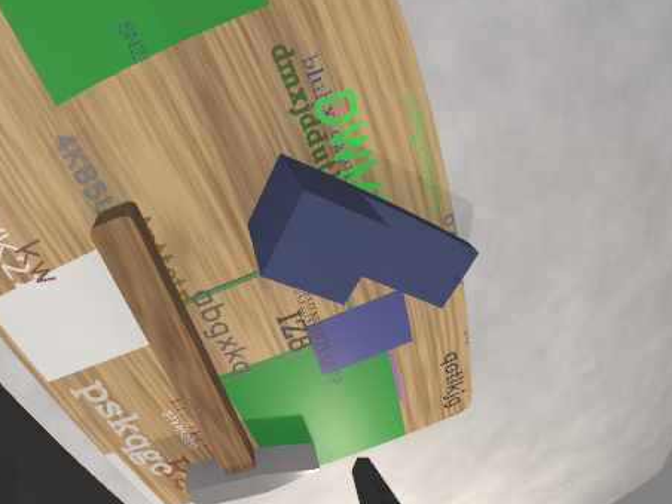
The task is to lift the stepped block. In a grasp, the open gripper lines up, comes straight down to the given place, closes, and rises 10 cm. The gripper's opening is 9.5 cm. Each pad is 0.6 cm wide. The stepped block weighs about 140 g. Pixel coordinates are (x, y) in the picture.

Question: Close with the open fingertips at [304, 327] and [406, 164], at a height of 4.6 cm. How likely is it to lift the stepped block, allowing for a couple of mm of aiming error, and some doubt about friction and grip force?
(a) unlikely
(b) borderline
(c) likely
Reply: c
